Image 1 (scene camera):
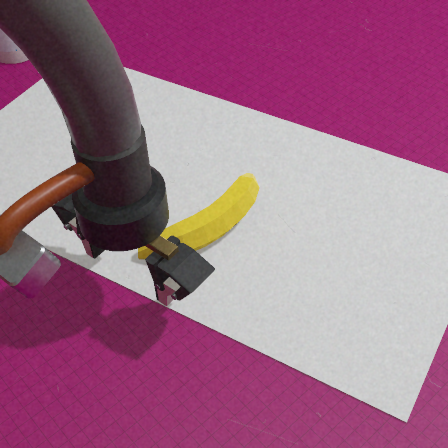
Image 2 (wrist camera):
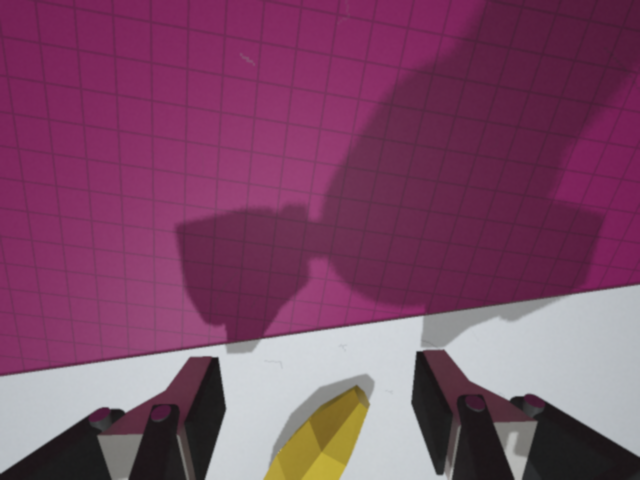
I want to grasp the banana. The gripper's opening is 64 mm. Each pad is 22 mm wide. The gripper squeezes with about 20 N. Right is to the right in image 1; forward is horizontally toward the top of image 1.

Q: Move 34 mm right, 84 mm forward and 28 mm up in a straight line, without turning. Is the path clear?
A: Yes.
